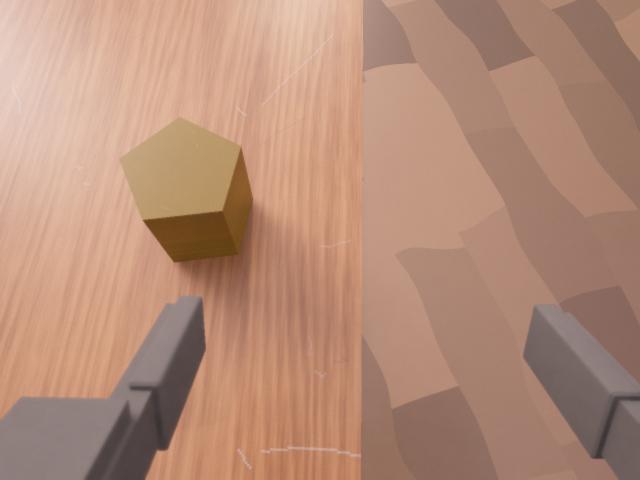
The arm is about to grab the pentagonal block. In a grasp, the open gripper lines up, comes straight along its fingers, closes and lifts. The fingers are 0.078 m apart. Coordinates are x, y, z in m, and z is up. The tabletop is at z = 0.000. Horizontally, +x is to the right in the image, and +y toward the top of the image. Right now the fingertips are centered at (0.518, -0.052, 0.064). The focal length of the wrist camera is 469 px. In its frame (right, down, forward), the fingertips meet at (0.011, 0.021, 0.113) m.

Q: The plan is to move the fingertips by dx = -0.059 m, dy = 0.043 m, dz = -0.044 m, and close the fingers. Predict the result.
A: It's held firmly, and lifts cleanly.

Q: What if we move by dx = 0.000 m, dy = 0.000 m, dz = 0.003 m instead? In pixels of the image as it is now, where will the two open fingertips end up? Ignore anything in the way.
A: (202, 320) and (531, 328)

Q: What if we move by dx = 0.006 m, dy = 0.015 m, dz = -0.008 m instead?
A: (239, 275) and (528, 282)

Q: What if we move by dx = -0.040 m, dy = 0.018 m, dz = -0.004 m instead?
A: (61, 258) and (359, 265)
